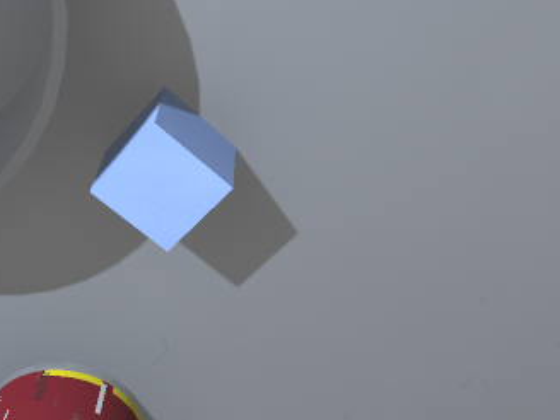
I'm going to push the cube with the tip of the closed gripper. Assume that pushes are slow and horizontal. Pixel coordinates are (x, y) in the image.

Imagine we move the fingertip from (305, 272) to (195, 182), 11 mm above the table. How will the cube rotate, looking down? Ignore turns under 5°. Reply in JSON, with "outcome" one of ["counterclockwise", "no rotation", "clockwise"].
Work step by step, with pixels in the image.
In the image, it goes mostly left.
The center of mass is at (166, 168). Projected to the push's height, it's at (167, 162).
The push's line passes through the center of mass.
Pushing left, through the center of mass, slides it with almost no turn.
Answer: {"outcome": "no rotation"}
